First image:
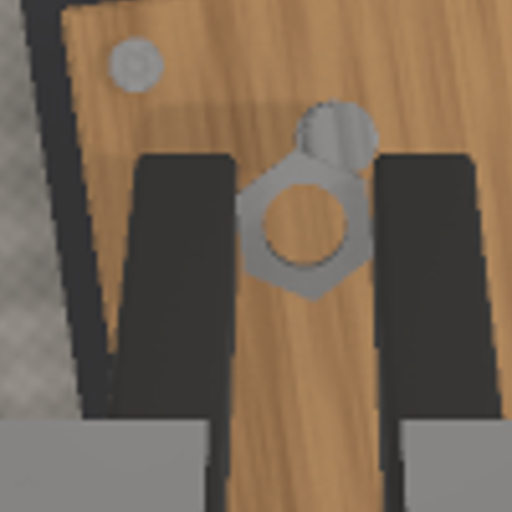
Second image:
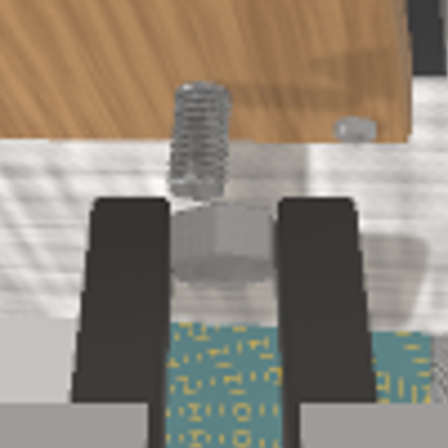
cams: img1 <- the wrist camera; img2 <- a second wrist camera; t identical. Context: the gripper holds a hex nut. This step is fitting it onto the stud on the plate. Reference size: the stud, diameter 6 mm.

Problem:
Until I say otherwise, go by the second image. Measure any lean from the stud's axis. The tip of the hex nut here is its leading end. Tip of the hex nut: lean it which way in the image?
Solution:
Right

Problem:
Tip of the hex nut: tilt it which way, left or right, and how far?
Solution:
4° to the right

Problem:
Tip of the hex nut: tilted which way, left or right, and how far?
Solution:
4° to the left

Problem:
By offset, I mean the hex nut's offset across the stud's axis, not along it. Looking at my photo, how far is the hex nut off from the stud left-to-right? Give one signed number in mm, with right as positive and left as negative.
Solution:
+3.0 mm

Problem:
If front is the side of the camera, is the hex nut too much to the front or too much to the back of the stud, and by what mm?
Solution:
Too much to the front, 6.3 mm.

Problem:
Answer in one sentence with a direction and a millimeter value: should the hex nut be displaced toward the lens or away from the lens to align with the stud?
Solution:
It should be displaced 6.3 mm away from the lens.
